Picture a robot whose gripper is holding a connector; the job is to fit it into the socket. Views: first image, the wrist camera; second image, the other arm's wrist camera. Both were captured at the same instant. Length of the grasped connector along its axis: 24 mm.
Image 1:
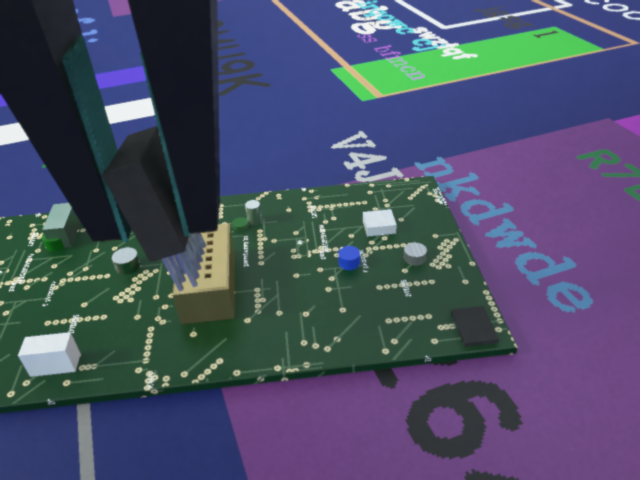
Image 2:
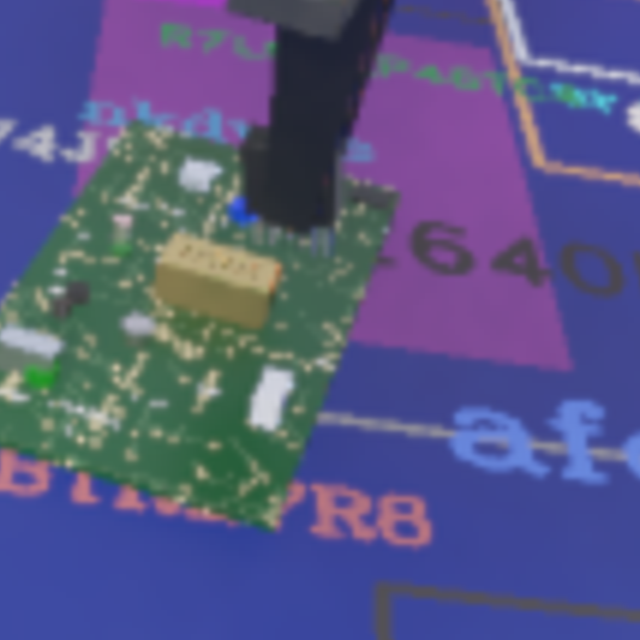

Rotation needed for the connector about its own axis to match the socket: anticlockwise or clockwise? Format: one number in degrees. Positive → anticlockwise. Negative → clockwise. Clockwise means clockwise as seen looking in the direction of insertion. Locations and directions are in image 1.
1
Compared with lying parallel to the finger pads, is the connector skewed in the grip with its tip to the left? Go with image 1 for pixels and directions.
No
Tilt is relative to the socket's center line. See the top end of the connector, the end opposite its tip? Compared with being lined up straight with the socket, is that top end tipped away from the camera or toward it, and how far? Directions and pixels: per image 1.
Away from the camera, 12 degrees.
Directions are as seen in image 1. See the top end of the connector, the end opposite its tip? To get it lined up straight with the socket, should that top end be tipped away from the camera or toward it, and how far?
Toward the camera, 12 degrees.
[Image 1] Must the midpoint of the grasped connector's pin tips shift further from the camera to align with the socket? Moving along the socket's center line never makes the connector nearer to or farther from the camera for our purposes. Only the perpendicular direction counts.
Yes
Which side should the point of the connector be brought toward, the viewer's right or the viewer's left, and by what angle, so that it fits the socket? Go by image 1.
The viewer's left, 12°
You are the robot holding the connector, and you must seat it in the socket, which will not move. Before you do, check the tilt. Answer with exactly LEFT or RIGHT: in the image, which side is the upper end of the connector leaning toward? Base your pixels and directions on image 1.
LEFT
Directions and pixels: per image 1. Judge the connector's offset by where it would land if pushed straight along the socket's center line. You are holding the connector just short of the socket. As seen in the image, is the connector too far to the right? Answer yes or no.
No
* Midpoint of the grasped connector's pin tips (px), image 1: (193, 267)
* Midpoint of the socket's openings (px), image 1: (202, 255)
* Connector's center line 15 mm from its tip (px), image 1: (156, 194)
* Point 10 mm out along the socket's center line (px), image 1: (193, 215)
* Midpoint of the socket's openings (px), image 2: (220, 261)
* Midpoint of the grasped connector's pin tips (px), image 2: (294, 243)
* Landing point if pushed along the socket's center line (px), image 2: (287, 279)
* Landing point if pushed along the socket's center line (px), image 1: (200, 297)
